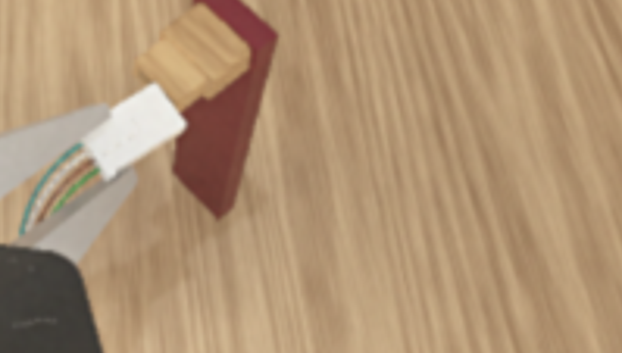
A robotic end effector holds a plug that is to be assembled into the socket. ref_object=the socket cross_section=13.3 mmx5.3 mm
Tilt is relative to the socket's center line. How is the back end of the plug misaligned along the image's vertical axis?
Tilted up
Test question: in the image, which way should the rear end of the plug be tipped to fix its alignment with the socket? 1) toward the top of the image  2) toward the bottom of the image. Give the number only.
2
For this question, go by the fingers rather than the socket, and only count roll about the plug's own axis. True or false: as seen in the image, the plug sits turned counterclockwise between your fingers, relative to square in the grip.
True
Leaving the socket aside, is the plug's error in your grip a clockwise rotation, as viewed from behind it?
No
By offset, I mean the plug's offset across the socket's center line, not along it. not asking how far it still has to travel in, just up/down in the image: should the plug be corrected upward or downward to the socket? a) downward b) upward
b
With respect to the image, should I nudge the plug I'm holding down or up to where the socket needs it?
up
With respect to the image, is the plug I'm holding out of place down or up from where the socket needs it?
down
